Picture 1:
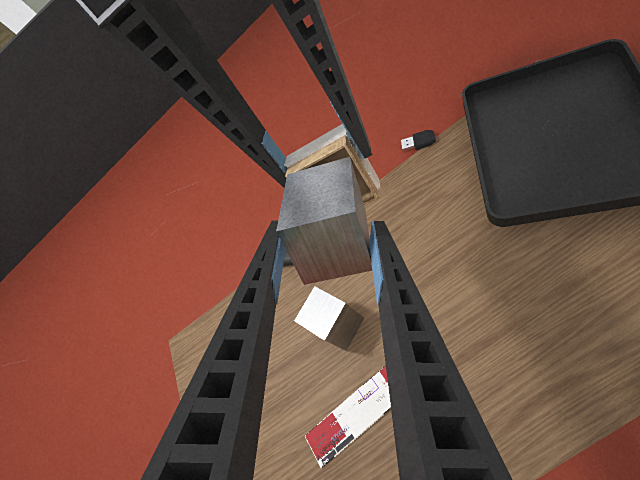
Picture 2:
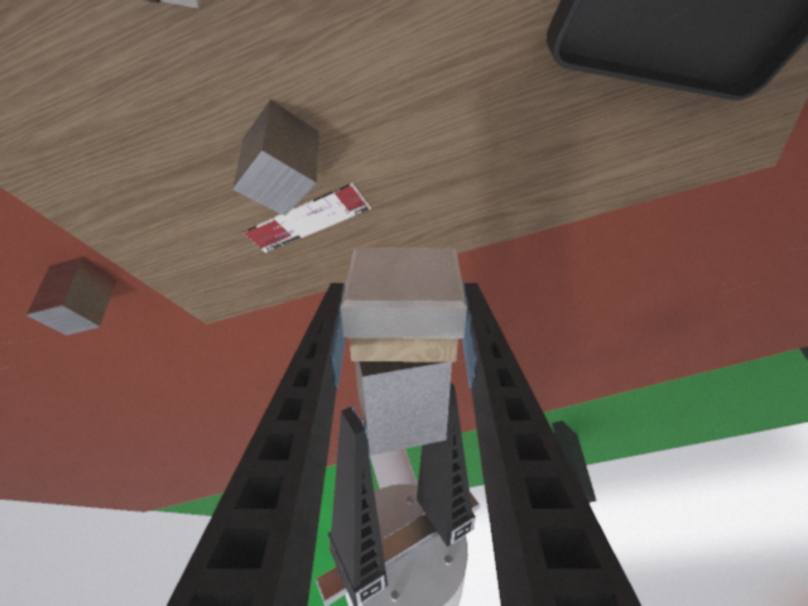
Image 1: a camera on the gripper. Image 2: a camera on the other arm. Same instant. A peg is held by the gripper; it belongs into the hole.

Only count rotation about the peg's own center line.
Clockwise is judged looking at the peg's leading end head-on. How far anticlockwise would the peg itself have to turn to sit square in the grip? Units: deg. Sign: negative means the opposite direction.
+17
